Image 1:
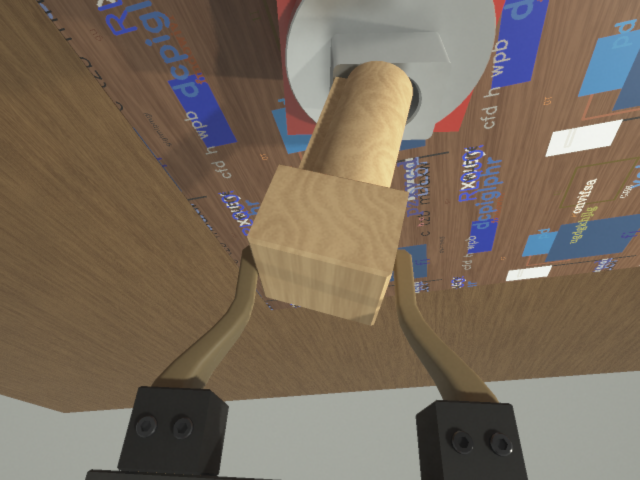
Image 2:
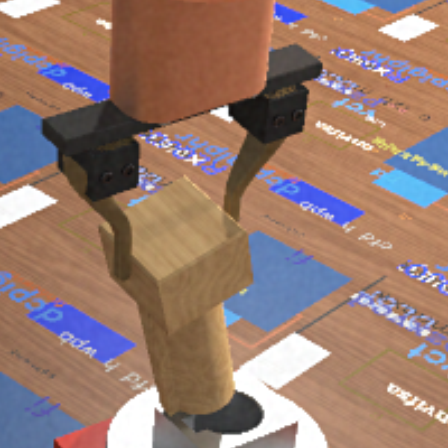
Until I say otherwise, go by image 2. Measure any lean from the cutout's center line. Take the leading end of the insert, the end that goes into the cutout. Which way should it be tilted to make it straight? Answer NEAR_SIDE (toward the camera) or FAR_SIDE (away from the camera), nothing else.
NEAR_SIDE
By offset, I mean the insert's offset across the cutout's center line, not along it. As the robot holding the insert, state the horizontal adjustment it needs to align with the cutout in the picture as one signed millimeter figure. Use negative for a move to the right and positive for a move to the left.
-11.3 mm
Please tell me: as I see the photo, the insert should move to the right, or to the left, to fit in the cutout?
To the right
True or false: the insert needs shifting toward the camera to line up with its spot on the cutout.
True
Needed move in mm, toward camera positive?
4.8 mm
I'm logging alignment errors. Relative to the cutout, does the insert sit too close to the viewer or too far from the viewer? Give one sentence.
It sits too far from the viewer.
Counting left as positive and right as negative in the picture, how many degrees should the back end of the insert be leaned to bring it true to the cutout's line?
-10°
